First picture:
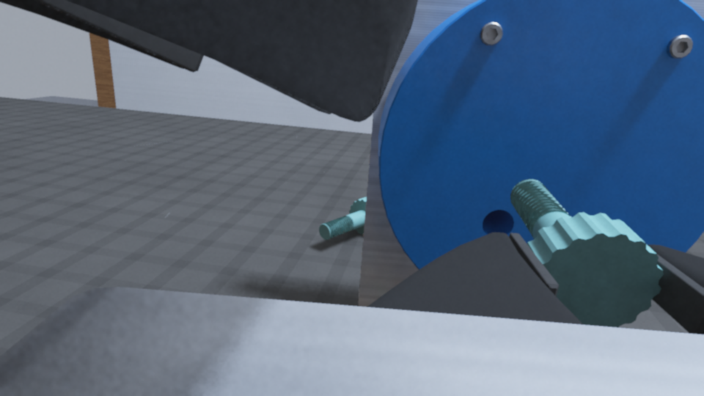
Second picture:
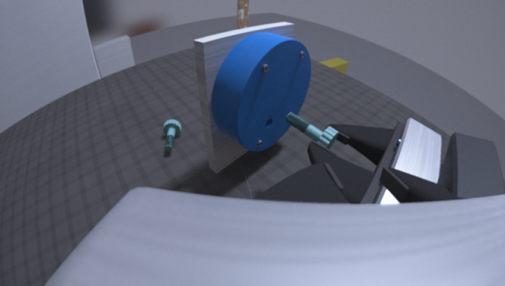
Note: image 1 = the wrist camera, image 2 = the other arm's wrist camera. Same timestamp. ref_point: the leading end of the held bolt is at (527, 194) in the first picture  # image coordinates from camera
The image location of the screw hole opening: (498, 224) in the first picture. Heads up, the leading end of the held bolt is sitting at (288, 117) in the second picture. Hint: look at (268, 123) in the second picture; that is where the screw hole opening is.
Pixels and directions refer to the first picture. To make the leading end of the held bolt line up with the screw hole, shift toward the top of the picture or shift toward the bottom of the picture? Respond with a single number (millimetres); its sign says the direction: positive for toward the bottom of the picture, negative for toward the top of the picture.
13.9

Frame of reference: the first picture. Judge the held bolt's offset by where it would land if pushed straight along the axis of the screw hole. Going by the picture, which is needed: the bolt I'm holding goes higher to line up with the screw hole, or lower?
lower

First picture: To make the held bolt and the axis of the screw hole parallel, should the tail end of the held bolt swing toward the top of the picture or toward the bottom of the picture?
up

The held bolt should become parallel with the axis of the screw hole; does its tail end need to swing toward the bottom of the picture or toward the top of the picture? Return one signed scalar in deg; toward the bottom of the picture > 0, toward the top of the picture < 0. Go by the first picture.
-6

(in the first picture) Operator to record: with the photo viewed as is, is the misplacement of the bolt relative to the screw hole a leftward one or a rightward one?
Rightward

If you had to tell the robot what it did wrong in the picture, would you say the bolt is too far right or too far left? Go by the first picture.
I'd say it's too far right.
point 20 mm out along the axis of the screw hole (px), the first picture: (521, 258)
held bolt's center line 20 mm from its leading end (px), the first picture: (560, 239)
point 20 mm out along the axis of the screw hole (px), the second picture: (290, 135)
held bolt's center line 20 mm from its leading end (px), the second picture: (312, 132)
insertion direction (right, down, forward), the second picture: [-0.74, -0.47, 0.47]
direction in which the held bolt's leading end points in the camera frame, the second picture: [-0.73, -0.55, 0.40]
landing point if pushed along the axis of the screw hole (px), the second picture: (270, 107)
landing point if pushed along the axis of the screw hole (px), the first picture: (506, 174)

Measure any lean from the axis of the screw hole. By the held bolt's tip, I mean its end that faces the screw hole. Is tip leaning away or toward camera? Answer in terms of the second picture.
toward
